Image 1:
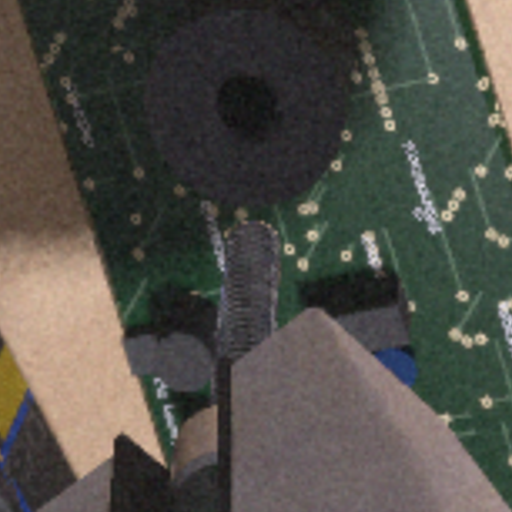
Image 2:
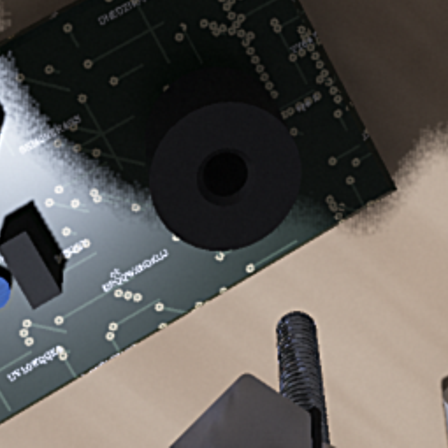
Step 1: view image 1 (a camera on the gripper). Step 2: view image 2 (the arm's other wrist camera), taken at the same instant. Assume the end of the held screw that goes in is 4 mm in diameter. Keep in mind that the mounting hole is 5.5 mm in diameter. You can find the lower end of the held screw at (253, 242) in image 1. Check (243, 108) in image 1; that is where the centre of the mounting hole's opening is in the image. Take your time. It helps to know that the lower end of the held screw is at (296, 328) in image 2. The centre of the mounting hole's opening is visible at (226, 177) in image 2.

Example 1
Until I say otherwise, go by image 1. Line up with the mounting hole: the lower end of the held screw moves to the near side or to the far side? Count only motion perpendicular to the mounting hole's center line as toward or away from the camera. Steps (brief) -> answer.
Image 1: tip at (253, 242), mounting hole at (243, 108)
Image 2: tip at (296, 328), mounting hole at (226, 177)
Let g be the gap along the axis, d the offset away from image 1's camera, and s the offset to the right in image 1
s ≈ 3.7 mm
In image 1 it looks 8.2 mm out along the axis: 0.45 g + 0.89 d - 0.03 s = 8.2
In image 2 it looks 15.2 mm out along the axis: 0.4 g - 0.32 d + 0.86 s = 15.2
Solving: g = 26.7 mm, d = -4.2 mm
Answer: Far side

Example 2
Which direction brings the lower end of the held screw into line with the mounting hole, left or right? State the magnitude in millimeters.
Left, 3.7 mm

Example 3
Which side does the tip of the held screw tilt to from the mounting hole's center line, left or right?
Left

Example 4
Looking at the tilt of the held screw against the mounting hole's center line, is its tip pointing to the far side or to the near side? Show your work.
Tip at (253, 242)
10 mm back along its center line: (245, 348)
If it were straight, that would be at (231, 328)
The difference has a component of 15.7 px to the far side
At about 14.44 px/mm, that's 15.7 / 14.44 = 1.1 mm
Its back end leans asin(1.1 / 10) = 6° that way, so its tip points to the near side
Answer: Near side
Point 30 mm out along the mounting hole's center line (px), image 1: (180, 304)
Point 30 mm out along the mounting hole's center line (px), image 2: (263, 309)
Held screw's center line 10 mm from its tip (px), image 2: (302, 404)
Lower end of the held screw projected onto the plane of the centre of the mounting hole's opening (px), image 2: (256, 207)
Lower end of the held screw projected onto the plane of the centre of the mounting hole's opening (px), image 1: (295, 80)
